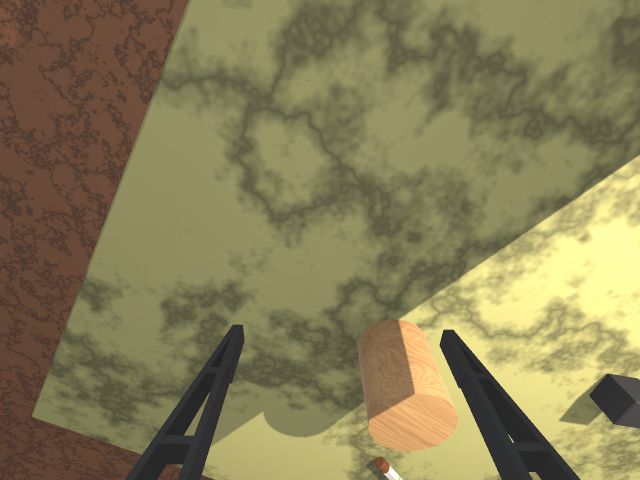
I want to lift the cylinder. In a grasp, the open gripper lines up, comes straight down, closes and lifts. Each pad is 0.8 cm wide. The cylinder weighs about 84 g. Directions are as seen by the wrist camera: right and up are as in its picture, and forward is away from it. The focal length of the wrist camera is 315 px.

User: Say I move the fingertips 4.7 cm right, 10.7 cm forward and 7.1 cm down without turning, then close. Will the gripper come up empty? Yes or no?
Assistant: No

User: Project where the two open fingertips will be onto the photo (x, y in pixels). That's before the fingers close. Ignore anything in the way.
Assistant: [346, 388] and [450, 391]
